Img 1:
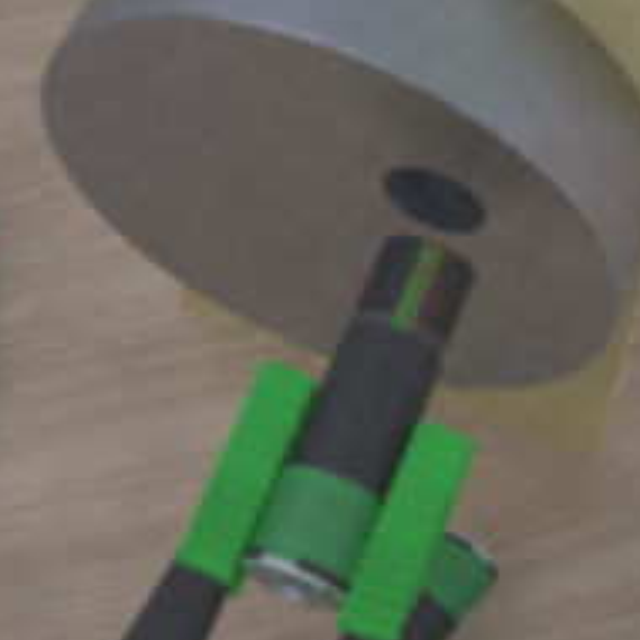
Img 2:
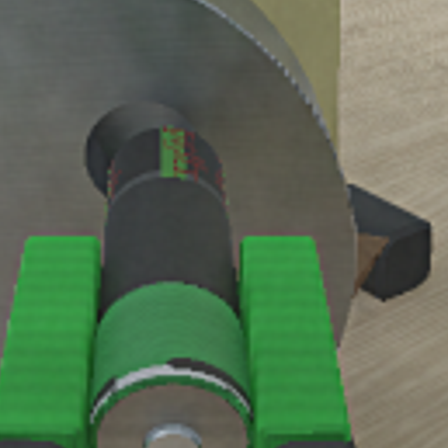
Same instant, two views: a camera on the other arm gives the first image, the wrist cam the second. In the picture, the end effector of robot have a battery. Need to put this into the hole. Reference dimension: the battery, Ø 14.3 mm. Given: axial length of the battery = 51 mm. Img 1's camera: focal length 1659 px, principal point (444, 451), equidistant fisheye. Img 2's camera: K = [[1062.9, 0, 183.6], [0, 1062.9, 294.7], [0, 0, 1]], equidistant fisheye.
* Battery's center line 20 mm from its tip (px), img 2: (168, 261)
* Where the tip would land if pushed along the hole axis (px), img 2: (166, 147)
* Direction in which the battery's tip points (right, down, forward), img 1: [0.35, -0.88, 0.32]
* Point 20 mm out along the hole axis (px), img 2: (138, 223)
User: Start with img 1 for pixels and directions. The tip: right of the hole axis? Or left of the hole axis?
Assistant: Right
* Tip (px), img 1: (429, 261)
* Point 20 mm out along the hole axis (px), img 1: (380, 317)
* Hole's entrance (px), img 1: (434, 200)
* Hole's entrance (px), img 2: (143, 156)
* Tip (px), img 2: (166, 178)
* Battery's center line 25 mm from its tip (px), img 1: (363, 419)
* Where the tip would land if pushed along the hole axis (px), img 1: (455, 203)
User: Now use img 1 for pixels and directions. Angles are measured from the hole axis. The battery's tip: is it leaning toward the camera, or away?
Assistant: toward
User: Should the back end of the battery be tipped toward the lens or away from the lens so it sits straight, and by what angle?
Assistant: Toward the lens, 2°
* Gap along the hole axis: 10 mm
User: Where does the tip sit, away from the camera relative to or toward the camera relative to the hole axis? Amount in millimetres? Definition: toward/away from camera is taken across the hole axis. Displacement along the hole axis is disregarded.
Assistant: 2 mm toward
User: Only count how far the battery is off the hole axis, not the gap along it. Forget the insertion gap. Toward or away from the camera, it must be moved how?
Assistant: Away from the camera
